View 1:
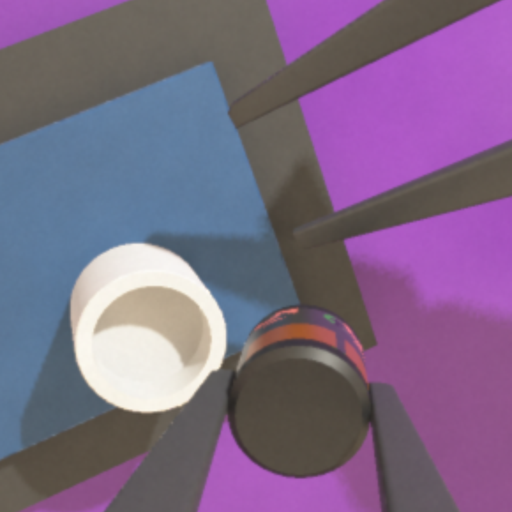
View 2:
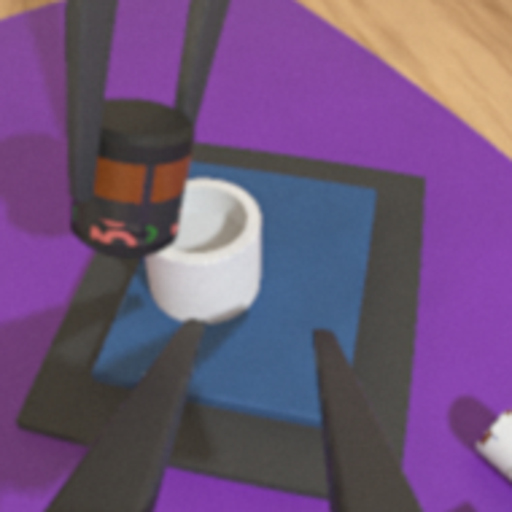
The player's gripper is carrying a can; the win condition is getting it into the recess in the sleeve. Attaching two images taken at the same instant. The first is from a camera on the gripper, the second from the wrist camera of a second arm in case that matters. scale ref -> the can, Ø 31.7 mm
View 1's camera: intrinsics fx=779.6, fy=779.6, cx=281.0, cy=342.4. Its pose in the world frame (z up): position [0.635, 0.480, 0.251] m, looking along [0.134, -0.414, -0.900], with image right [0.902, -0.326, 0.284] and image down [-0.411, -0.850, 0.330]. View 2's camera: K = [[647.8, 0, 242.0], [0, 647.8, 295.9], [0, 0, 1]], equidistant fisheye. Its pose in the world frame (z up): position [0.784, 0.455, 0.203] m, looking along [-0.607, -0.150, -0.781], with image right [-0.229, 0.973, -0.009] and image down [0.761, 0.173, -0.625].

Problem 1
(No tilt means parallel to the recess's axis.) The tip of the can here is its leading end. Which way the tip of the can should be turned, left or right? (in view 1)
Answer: It should be turned to the left.
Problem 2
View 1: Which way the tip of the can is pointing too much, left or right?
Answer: It points too much to the right.
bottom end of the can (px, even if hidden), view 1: [303, 360]
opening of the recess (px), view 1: [152, 343]
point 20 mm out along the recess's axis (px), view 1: [163, 369]
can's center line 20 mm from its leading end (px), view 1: [300, 389]
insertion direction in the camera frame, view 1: [-0.28, -0.33, 0.90]
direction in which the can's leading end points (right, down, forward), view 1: [0.05, -0.32, 0.95]
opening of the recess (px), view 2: [199, 218]
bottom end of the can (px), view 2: [123, 231]
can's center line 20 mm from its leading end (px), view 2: [130, 169]
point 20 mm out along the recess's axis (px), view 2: [196, 174]
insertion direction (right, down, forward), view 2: [0.01, 0.62, 0.78]
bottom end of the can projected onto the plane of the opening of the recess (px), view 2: [134, 285]
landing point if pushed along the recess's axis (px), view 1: [277, 331]
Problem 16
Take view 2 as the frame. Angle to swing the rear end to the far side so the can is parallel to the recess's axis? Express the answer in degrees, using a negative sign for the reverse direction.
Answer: -14
